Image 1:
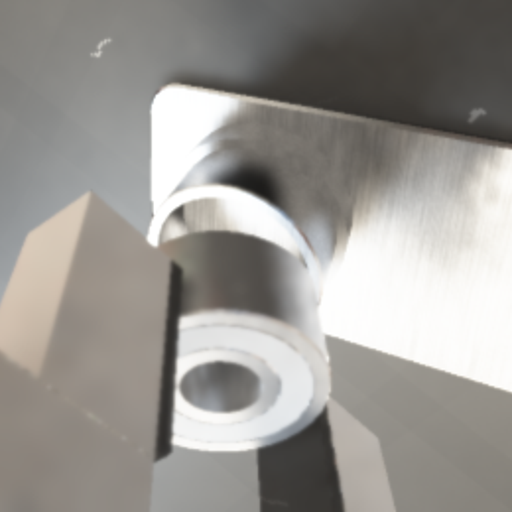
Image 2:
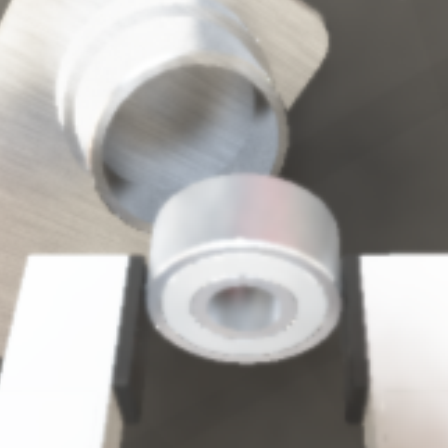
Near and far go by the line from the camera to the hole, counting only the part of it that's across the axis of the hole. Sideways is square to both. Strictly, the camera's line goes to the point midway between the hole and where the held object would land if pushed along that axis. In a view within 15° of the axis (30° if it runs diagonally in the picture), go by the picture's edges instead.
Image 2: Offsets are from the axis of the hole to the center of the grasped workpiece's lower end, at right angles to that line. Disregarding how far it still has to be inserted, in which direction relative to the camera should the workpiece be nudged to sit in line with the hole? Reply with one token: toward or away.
toward
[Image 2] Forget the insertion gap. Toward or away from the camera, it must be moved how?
Toward the camera
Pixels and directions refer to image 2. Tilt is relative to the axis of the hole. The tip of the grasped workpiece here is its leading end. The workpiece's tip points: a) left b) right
b
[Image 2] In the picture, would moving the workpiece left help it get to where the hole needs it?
Yes
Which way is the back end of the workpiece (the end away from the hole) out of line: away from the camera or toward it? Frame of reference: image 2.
Away from the camera
